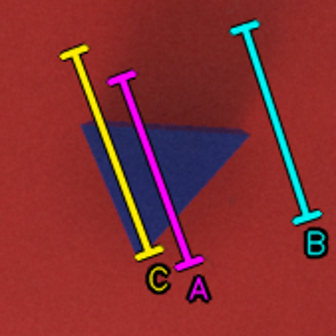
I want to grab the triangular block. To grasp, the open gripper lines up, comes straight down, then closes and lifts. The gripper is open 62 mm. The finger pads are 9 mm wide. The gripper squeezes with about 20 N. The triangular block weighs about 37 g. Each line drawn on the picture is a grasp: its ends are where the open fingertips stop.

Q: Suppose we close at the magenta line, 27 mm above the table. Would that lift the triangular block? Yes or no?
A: Yes
